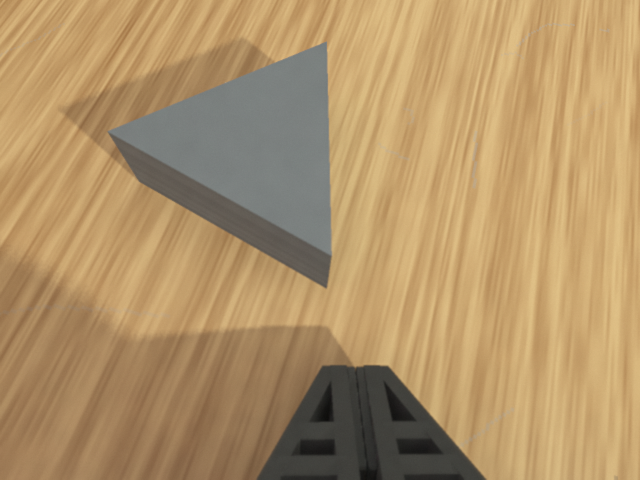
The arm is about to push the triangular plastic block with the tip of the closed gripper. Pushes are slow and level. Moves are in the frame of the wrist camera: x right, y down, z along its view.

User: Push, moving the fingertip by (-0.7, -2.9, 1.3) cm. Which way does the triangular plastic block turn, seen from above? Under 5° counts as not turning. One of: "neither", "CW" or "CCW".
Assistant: CCW
